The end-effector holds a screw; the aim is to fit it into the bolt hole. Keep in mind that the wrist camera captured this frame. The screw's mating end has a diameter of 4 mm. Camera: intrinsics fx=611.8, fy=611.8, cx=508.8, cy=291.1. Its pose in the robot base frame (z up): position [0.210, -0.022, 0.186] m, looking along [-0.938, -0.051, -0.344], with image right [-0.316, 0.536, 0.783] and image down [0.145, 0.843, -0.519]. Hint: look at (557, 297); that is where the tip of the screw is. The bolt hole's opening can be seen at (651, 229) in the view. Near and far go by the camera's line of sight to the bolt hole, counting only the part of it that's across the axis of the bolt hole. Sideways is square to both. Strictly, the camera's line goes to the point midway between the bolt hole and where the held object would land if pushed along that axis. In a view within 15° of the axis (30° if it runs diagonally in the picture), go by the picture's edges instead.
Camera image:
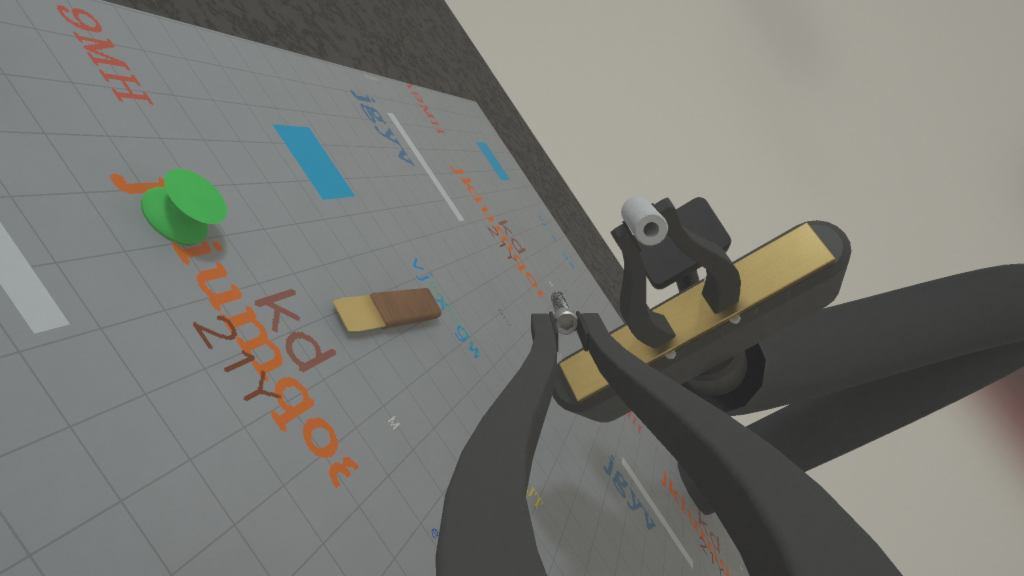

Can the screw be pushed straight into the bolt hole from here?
Not yet. Swing the screw's rear end 3.8 degrees to the left and 3.6 degrees away from the viewer, pivoting on its leading end. Shift the screw 0.0317 m to the right and 0.0072 m toward the viewer. Then push it straight in.
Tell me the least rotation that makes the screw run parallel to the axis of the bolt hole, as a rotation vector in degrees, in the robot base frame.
[-2, 4, 3]
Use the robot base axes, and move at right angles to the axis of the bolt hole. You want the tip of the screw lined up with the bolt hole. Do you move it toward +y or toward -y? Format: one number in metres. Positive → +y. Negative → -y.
-0.0015
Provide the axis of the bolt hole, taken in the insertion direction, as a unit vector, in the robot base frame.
[-0.93, -0.33, -0.13]
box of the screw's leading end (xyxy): [550, 290, 564, 303]
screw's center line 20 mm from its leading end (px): (564, 318)
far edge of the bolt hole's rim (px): (654, 236)
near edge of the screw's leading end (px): (554, 291)
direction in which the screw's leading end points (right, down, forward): [-0.02, -0.26, 0.96]
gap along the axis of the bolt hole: 0.0009 m
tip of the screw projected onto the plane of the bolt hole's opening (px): (557, 296)
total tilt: 5.2 degrees
